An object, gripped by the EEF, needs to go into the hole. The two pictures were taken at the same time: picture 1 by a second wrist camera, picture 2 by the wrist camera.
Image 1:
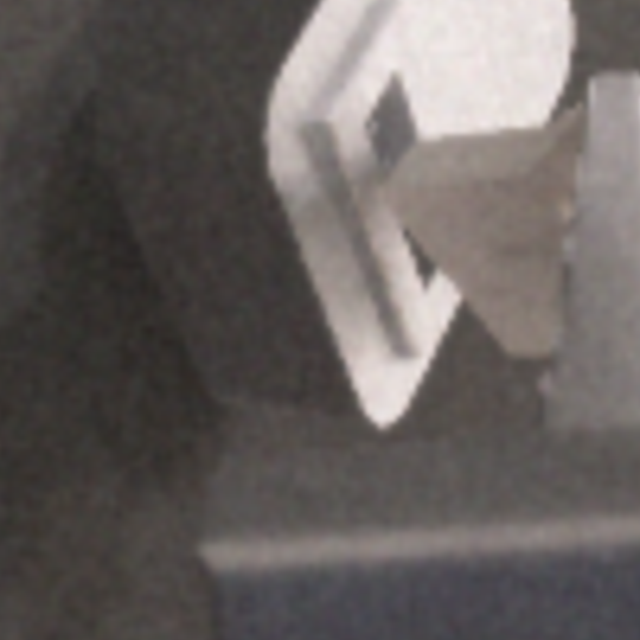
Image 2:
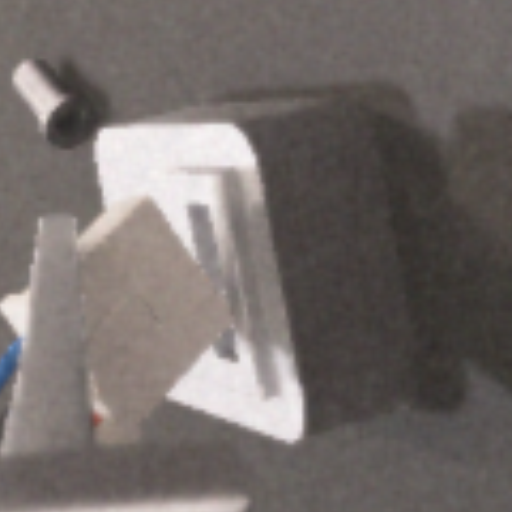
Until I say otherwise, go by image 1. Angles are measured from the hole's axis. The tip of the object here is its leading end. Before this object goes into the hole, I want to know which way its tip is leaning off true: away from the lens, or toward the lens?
Away from the lens

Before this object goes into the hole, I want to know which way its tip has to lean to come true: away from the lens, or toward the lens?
Toward the lens

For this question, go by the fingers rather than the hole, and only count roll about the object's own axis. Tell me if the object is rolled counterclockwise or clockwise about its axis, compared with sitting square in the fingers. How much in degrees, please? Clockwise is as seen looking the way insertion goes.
22° counterclockwise

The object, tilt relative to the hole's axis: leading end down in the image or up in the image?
Down

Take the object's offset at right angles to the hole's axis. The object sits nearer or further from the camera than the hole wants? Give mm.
Further, 1.5 mm.

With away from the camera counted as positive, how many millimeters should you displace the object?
-1.5 mm
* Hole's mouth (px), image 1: x=411, y=182
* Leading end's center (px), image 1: x=465, y=248
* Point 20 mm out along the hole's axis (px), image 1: x=633, y=204
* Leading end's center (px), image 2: x=178, y=258
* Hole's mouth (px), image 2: x=212, y=282
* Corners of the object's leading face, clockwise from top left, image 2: x=118, y=197, x=150, y=192, x=238, y=319, x=204, y=320
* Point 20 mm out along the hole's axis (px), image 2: x=64, y=321
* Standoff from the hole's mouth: 4.9 mm
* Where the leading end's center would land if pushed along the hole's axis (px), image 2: x=214, y=248
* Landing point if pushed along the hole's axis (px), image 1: x=412, y=242
